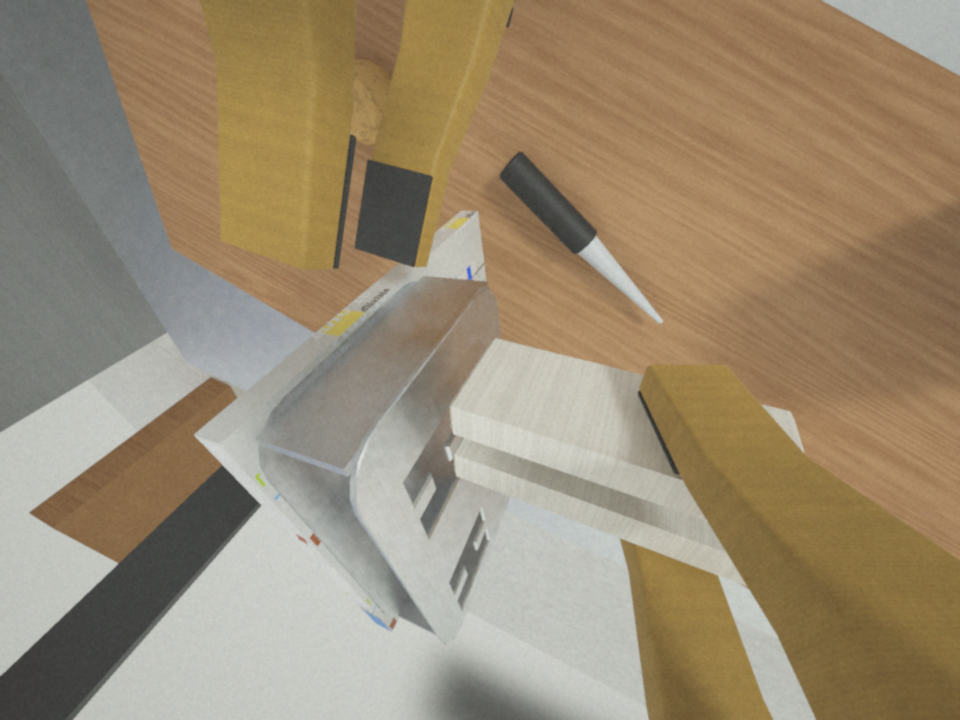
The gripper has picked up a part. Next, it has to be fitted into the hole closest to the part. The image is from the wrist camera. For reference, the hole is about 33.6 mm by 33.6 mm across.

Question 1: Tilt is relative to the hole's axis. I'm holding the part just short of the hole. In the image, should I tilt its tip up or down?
Down
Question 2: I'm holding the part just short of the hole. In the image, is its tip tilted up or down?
Up
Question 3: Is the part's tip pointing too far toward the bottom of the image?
No
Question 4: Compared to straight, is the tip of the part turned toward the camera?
Yes
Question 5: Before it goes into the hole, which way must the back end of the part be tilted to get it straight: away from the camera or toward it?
The back end must be tilted 5° toward the camera.
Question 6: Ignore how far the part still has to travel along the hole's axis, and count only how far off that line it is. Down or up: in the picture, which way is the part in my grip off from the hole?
up
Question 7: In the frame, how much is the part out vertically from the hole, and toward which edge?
22.1 mm, toward the top edge
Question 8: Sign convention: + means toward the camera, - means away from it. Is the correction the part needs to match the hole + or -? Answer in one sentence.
The correction is -.
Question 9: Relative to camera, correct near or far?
Far
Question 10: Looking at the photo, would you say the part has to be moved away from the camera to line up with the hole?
Yes
